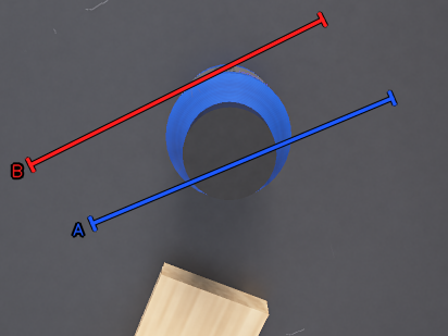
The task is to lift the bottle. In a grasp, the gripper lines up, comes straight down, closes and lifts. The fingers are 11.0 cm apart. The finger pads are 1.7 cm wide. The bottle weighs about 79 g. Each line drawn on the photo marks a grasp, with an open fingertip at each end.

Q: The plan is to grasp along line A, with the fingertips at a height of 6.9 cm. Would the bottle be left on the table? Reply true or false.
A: false
